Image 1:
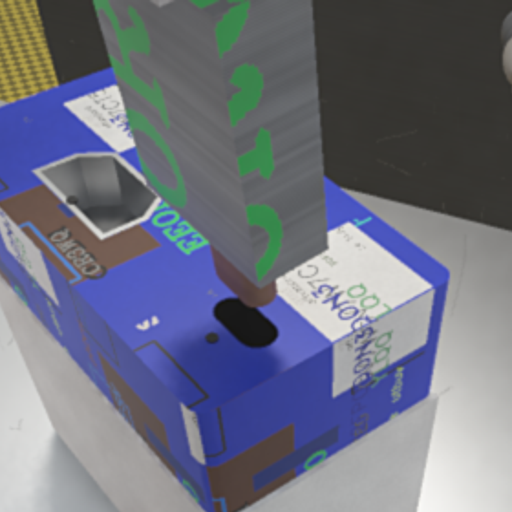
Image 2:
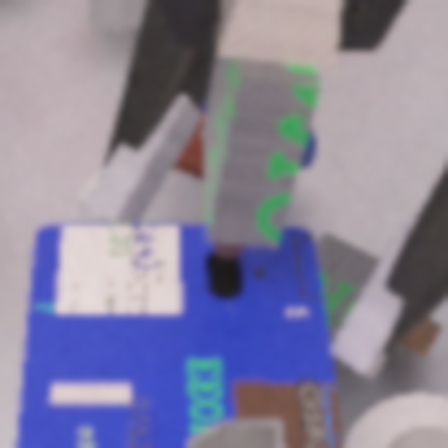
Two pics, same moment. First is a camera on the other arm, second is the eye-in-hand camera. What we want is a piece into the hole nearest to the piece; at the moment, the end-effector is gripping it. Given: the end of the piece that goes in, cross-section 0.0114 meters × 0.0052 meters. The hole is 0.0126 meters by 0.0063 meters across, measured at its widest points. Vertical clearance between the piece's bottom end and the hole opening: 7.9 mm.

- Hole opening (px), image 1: (245, 321)
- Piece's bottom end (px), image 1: (246, 283)
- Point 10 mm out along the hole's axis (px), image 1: (239, 265)
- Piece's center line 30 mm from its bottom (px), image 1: (205, 62)
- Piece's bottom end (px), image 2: (227, 234)
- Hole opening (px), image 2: (224, 273)
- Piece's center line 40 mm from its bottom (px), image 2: (271, 33)
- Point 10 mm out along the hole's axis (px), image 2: (228, 231)
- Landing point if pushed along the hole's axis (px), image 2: (224, 266)
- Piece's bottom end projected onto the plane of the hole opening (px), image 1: (250, 327)
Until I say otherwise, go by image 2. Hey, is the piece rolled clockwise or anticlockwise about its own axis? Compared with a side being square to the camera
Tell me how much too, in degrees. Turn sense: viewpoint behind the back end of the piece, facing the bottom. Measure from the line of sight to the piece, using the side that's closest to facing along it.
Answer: Anticlockwise, 11°
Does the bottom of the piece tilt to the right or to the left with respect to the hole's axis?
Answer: Left
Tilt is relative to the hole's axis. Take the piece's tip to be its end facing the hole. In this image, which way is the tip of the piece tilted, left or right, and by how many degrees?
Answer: Left, 5 degrees
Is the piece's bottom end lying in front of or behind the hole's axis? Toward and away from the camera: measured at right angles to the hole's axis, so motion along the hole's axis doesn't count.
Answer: Behind
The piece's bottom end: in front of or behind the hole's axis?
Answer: Behind
